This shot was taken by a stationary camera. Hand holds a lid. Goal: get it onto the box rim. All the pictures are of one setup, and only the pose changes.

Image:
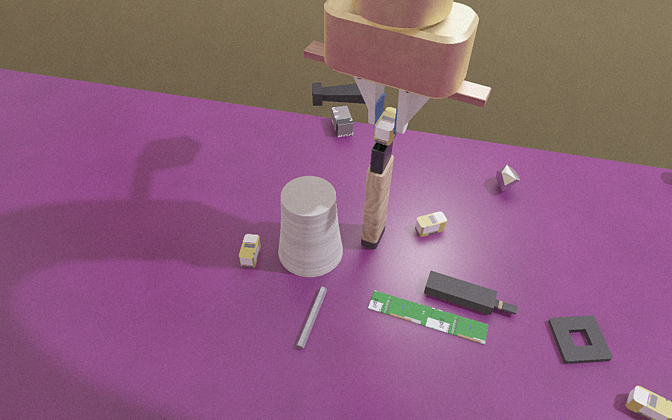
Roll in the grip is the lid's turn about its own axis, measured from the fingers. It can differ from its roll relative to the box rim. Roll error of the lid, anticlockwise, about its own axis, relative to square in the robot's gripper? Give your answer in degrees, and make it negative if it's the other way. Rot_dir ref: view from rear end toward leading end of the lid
0

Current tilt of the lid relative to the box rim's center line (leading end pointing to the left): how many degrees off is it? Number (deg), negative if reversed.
0

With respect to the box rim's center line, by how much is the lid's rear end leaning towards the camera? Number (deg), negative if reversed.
0

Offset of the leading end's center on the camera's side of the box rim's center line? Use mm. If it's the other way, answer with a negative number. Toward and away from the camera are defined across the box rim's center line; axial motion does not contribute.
1.4

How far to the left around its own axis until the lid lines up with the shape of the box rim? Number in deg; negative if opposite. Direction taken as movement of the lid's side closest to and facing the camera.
-3
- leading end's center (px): (387,133)
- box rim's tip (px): (382,142)

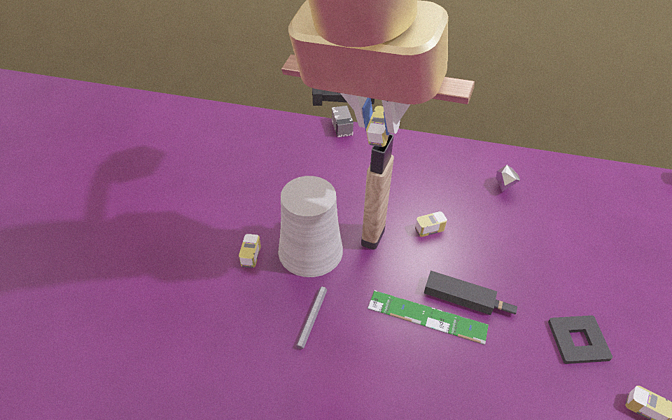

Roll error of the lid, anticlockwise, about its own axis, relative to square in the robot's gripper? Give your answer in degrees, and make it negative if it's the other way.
3

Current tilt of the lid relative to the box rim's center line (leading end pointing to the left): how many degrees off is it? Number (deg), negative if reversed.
-9

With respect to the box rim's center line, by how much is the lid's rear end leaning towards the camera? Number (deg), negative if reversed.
8

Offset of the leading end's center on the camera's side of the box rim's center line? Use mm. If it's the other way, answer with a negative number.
5.9

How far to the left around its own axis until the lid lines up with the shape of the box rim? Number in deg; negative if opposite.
3
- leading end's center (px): (381,132)
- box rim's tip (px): (382,142)

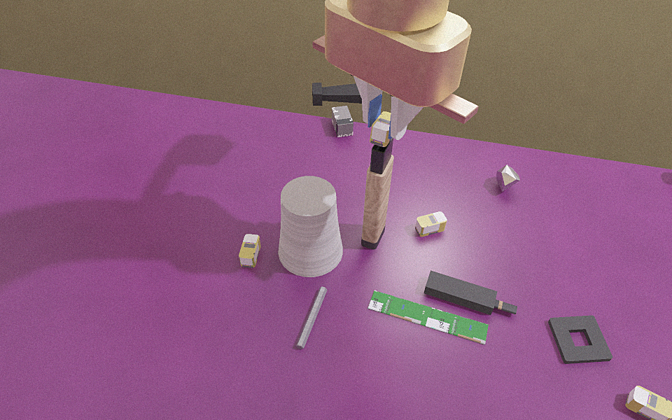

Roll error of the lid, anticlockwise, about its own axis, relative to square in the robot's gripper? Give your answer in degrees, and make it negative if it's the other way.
17

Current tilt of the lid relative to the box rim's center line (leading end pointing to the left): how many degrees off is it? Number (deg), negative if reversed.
4

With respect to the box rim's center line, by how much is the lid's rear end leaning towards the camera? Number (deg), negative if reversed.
-9

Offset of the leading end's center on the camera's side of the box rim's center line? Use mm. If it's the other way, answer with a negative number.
3.0

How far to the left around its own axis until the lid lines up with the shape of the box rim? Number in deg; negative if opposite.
-1
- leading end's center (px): (382,137)
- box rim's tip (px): (382,142)

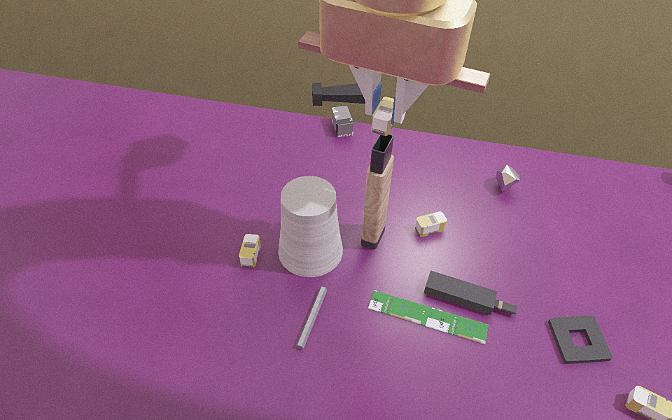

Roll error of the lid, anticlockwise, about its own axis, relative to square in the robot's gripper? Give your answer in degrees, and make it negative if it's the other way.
0

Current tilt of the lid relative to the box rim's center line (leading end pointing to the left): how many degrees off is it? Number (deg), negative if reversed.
0

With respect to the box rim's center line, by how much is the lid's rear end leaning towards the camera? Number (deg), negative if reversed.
0

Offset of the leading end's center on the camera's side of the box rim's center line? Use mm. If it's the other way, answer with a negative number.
0.0

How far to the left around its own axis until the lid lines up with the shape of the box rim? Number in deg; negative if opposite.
0
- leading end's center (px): (384,123)
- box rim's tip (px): (382,142)

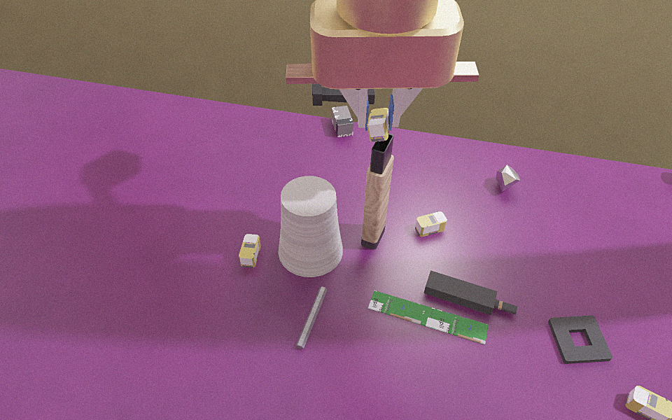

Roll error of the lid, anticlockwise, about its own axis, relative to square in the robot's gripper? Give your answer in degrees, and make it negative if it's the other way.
-12

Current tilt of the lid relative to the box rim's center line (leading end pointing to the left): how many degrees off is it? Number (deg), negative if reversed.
-15

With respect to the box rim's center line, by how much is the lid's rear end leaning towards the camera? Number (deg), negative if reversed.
-12

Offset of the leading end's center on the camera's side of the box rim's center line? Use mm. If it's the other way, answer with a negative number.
-0.5

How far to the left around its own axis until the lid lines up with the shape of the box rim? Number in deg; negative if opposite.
13
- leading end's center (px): (380,132)
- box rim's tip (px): (382,142)

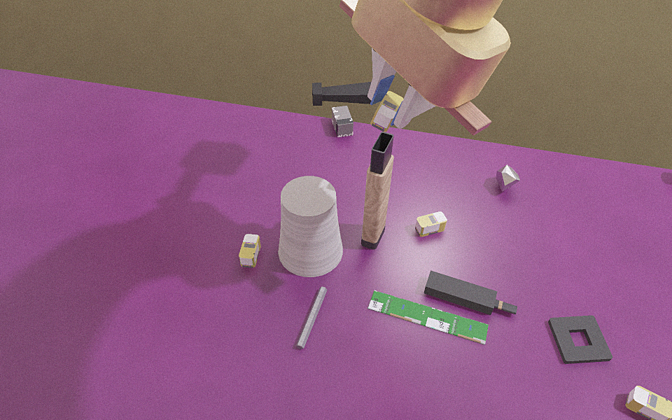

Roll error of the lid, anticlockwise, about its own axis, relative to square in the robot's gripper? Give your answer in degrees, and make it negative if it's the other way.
26

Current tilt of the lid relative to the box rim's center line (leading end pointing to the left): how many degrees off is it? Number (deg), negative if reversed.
15

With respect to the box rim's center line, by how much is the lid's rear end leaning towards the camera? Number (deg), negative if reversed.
5

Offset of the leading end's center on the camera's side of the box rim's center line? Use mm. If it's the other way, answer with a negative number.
3.5

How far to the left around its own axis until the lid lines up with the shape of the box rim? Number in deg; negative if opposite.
0
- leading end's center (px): (383,118)
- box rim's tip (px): (382,142)

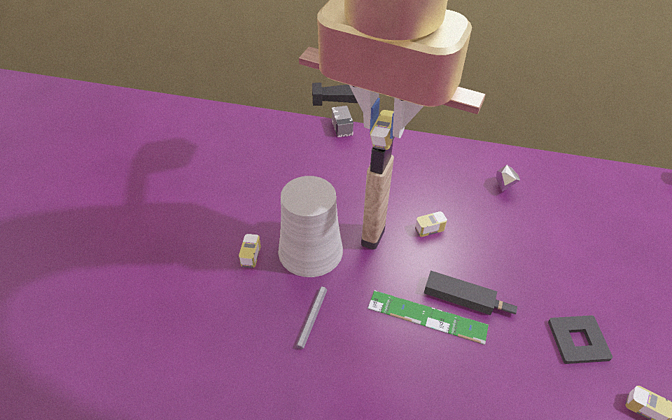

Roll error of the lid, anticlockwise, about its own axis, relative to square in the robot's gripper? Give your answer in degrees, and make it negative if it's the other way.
1

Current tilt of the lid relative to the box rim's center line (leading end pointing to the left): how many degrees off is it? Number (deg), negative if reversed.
-12

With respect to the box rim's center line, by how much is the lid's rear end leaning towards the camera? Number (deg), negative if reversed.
7

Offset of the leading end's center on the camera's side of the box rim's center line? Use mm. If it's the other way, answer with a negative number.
0.4

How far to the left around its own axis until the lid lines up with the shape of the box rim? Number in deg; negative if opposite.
-2
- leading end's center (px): (386,136)
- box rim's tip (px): (382,142)

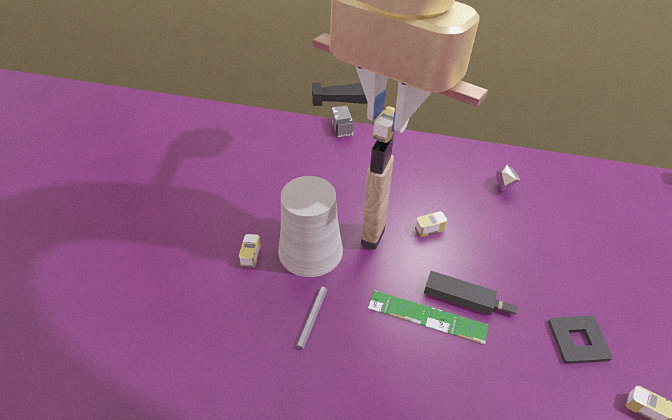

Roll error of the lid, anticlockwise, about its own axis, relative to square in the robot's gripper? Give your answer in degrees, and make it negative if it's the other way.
6

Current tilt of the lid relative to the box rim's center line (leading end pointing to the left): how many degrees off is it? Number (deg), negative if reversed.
2

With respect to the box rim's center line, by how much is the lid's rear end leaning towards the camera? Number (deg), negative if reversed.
-6

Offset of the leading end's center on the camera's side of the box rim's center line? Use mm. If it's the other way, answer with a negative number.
-2.0

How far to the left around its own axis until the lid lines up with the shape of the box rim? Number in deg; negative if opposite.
-5
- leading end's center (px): (386,132)
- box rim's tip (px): (382,142)
